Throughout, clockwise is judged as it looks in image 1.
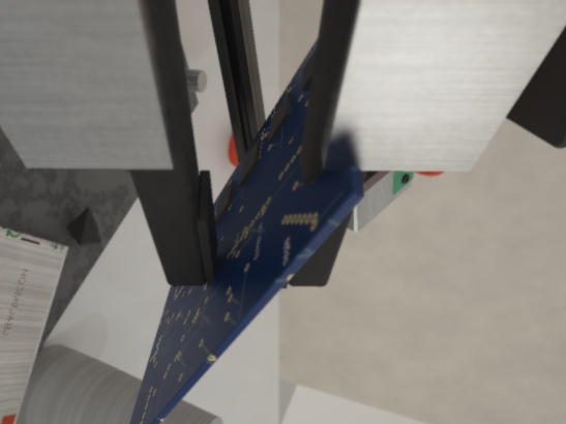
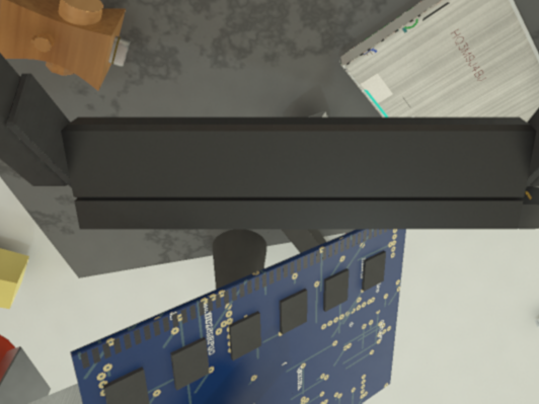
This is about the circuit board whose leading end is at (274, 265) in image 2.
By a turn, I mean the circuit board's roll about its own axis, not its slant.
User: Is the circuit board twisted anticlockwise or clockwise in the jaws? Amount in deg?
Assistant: clockwise, 28°
